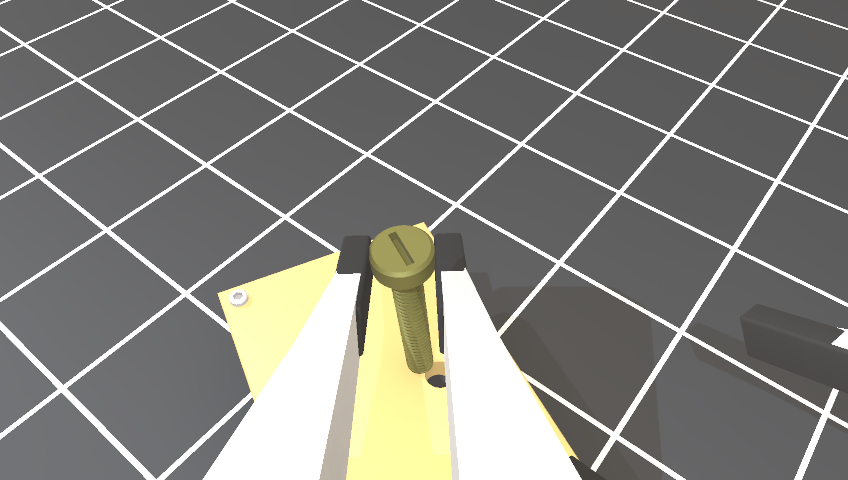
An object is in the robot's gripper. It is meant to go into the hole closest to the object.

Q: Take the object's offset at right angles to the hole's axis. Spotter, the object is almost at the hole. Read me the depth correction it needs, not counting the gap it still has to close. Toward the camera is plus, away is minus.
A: +3.4 mm
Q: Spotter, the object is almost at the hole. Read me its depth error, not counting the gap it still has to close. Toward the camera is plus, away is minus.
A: -3.4 mm
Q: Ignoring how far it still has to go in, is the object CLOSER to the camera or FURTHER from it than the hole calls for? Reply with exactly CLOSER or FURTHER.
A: FURTHER
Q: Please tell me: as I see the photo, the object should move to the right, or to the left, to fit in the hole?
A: To the right
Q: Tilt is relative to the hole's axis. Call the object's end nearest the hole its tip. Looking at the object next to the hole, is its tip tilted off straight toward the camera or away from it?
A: Its tip is tilted off away from the camera.
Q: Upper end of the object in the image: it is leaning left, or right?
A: left
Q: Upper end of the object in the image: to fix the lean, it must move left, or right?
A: right
